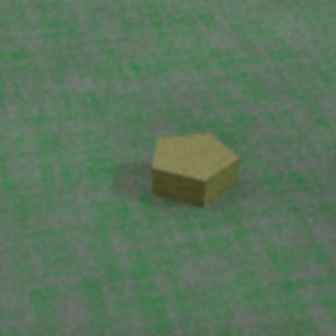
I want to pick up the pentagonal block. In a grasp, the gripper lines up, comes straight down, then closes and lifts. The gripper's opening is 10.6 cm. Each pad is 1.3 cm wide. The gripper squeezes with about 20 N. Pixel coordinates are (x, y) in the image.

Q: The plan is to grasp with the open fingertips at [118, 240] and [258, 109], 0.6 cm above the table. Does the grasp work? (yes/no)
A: yes
